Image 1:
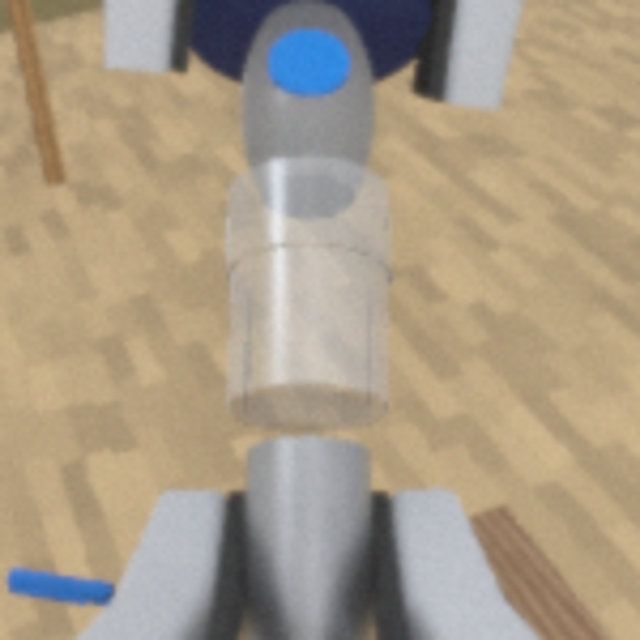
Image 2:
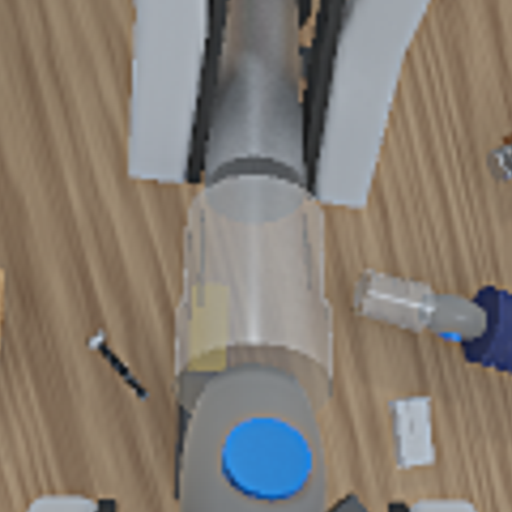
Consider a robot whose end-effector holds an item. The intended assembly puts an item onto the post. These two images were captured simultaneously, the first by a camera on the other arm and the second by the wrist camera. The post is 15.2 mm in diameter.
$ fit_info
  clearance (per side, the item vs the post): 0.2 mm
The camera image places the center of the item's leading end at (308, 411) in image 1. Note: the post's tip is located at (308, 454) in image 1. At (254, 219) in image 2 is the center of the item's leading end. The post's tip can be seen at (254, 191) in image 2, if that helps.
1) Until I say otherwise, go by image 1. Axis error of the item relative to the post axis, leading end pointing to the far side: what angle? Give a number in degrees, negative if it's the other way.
0
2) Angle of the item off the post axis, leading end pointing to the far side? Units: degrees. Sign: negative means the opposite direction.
0
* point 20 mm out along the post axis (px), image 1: (308, 302)
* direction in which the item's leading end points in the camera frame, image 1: [-0.01, 0.97, -0.25]
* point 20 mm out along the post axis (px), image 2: (254, 296)
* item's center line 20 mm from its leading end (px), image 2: (254, 329)
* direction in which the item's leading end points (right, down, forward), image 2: [0.02, -0.88, 0.47]
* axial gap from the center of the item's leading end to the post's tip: 5.5 mm
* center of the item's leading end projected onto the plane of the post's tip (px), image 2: (254, 191)
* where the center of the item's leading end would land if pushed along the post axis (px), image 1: (308, 454)
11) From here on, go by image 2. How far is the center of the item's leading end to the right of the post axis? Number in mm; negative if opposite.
0.0
